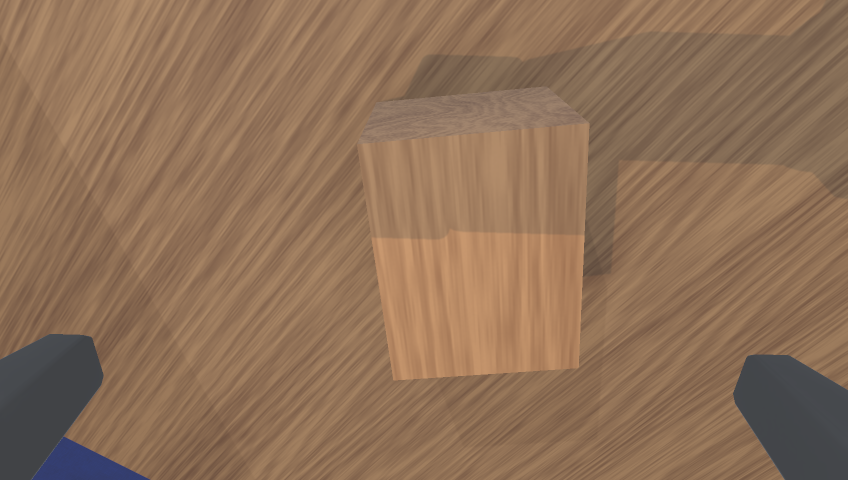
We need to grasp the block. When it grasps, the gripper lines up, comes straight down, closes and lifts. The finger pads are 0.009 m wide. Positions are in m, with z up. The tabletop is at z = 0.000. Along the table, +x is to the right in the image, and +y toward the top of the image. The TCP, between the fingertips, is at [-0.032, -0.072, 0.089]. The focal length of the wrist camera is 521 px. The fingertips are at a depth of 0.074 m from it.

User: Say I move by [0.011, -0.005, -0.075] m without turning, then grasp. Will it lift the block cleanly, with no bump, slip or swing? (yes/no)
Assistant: yes
